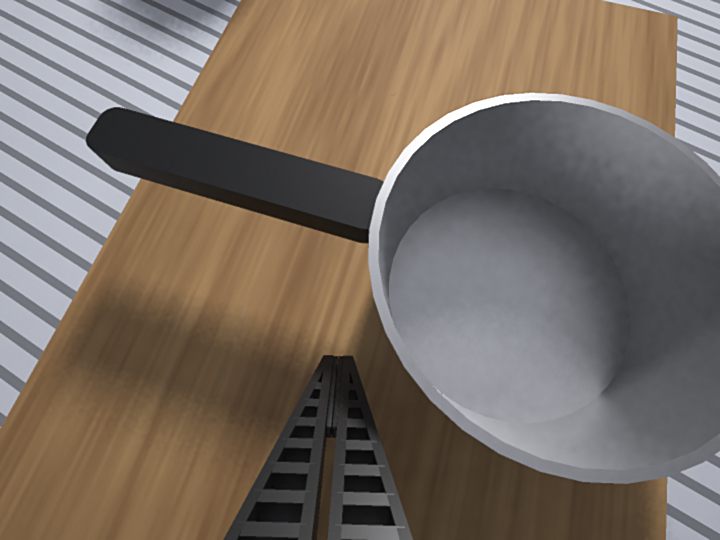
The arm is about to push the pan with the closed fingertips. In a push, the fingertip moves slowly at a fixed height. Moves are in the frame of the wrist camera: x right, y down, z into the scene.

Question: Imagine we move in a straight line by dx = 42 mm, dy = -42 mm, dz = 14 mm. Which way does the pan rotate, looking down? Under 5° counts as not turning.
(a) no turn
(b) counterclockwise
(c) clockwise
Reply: c

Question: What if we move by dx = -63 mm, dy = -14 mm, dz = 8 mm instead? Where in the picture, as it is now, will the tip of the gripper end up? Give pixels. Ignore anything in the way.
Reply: (202, 324)

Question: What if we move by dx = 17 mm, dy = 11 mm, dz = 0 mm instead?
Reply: (376, 384)

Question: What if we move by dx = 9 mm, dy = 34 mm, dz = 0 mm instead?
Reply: (359, 438)
